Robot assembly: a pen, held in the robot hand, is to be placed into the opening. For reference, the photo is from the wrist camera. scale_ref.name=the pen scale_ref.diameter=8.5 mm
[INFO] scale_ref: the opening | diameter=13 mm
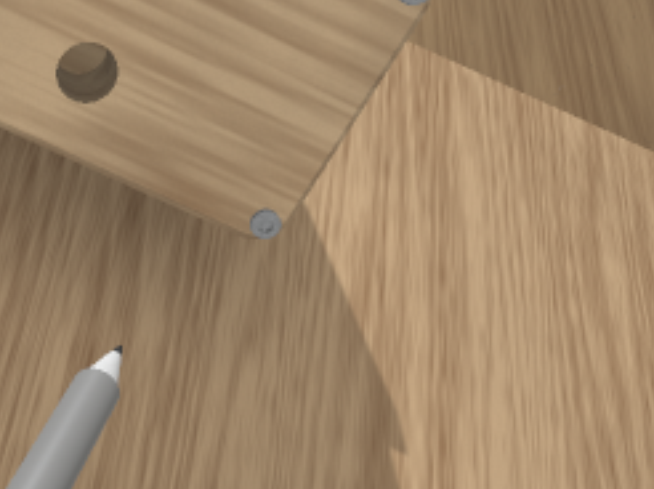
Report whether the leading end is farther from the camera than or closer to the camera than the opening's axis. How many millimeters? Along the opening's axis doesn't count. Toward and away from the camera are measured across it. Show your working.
Leading end at (120, 347), opening at (86, 72)
Gap along the axis ≈ 40.8 mm
Pushed straight in, it lands at (104, 264)
Its miss has a component of 190.7 px farther from the camera
Scale that way ≈ 4.35 px/mm
Offset = 190.7 / 4.35 = 43.8 mm
Final answer: Farther, 43.8 mm
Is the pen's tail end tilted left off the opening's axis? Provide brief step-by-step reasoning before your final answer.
Leading end at (120, 347)
30 mm back along its center line: (68, 438)
If it were straight, that would be at (136, 434)
The difference has a component of 68.0 px left
At about 6.27 px/mm, that's 68.0 / 6.27 = 10.8 mm
Its tail end leans asin(10.8 / 30) = 21° that way, so its leading end points right
Final answer: Yes
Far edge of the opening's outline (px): (93, 102)
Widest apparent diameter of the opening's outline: 63 px
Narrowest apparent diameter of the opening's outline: 60 px
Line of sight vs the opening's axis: 12 deg
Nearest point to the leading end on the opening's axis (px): (99, 119)
